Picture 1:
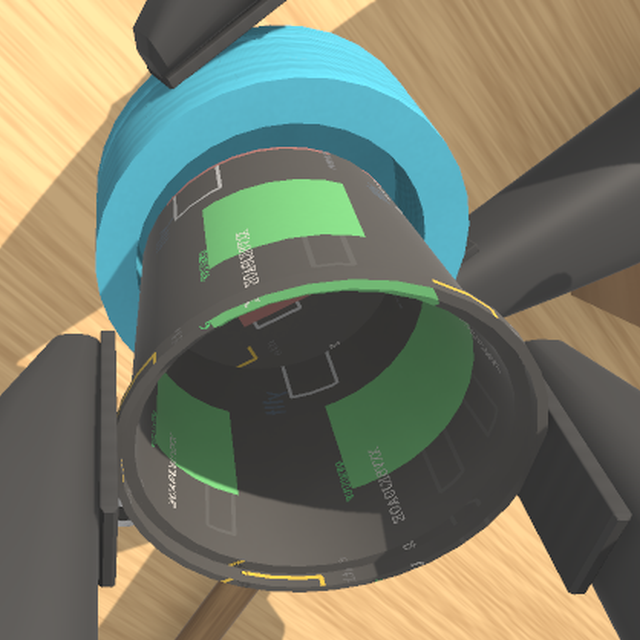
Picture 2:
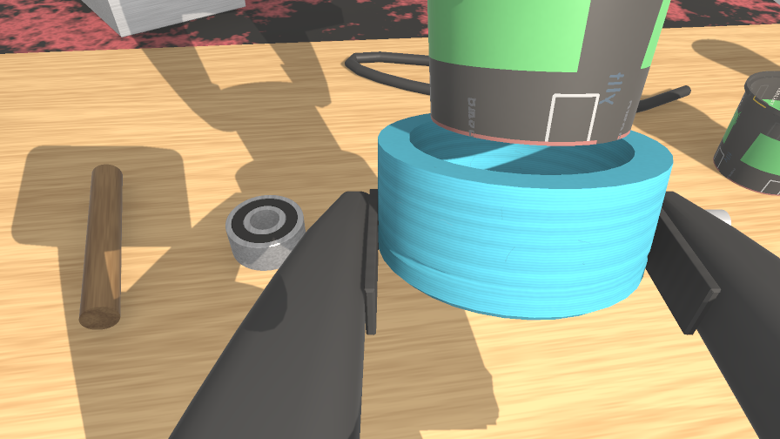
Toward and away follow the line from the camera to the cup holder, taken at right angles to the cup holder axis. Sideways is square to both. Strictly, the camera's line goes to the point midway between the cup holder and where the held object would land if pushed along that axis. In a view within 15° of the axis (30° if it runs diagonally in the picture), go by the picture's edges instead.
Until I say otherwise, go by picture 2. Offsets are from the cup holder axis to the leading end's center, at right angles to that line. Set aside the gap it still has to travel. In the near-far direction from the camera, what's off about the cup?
It's too far from the camera.

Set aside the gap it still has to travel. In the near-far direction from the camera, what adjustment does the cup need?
Move it nearer the camera.

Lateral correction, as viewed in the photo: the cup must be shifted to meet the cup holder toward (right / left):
Left

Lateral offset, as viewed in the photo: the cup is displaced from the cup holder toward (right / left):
Right

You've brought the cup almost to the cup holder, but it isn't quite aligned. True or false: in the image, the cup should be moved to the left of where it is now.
True
